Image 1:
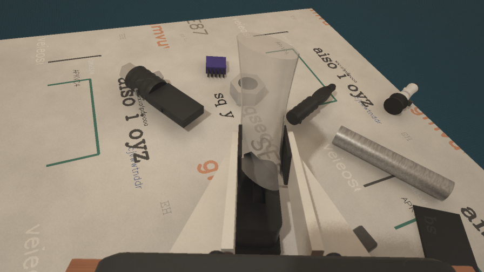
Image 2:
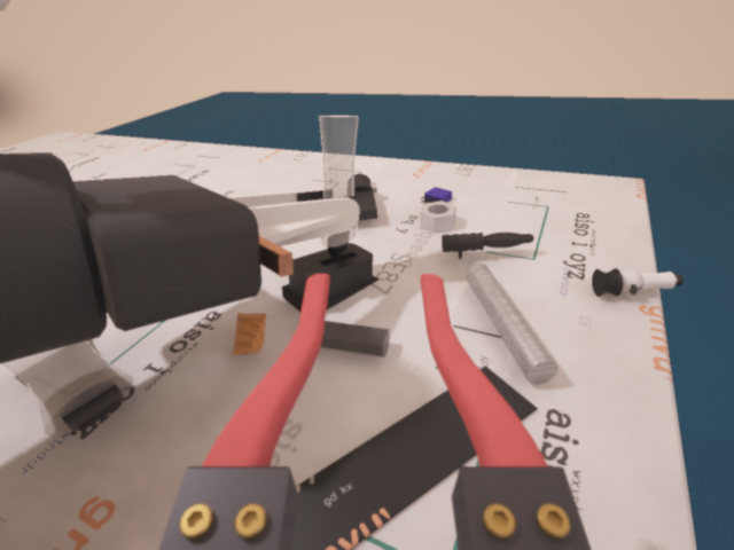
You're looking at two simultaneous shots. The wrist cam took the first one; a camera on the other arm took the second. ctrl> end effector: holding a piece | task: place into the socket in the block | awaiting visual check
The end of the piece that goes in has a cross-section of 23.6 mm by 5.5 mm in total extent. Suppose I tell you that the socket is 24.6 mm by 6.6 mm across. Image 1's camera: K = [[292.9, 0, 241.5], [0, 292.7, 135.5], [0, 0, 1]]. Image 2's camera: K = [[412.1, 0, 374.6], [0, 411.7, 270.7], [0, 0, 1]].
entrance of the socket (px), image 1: (259, 185)
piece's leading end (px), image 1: (257, 180)
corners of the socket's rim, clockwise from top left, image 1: (253, 169), (264, 170), (265, 203), (254, 202)
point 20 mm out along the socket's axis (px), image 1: (264, 161)
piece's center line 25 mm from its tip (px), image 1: (259, 147)
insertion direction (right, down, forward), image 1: [-0.10, 0.76, 0.64]
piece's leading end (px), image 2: (338, 252)
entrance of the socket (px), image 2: (338, 258)
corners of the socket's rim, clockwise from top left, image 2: (319, 261), (350, 251), (356, 254), (325, 265)
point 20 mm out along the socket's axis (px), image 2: (338, 228)
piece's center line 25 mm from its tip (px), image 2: (339, 214)
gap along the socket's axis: 0.0029 m
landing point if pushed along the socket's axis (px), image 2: (338, 256)
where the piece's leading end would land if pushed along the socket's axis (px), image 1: (257, 183)
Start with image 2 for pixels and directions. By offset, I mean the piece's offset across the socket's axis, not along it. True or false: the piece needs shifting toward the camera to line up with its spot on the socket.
True
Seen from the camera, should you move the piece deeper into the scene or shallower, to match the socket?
Shallower
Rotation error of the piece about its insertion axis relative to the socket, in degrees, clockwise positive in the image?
-32
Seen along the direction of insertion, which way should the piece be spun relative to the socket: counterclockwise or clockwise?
It should be spun clockwise.
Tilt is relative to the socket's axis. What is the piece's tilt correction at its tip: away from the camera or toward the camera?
The tip needs 7° away from the camera.
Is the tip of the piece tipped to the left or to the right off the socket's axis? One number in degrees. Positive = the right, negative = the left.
0
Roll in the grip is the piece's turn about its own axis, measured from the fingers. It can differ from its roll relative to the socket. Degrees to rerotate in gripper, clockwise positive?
+32°
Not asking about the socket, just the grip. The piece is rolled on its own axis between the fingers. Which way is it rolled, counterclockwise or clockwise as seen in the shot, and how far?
Counterclockwise, 32°
